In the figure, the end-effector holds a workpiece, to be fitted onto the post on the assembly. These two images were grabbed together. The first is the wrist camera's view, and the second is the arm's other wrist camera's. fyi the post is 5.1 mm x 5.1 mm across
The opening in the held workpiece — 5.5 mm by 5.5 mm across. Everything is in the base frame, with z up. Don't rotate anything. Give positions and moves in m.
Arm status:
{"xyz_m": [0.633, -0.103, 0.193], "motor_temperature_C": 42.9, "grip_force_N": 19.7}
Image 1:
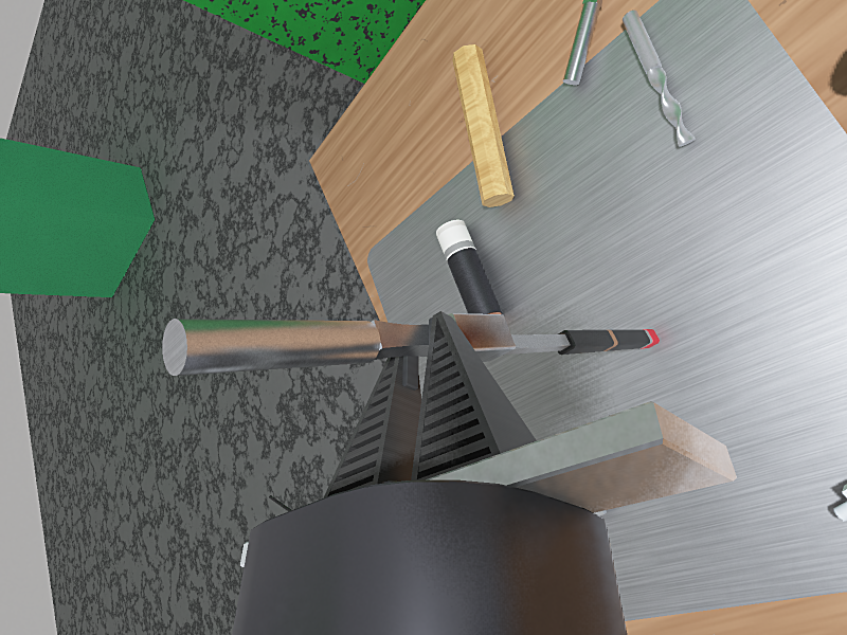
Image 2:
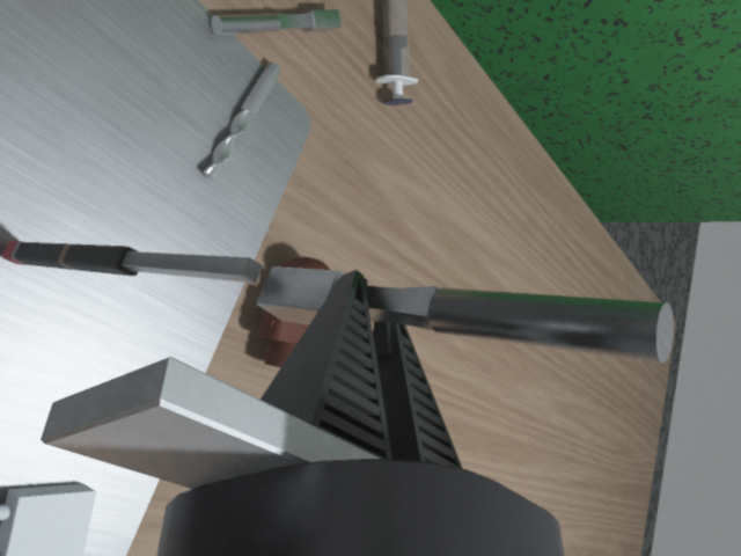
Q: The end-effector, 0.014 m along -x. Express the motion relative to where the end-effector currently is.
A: [-0.014, 0.000, 0.000]
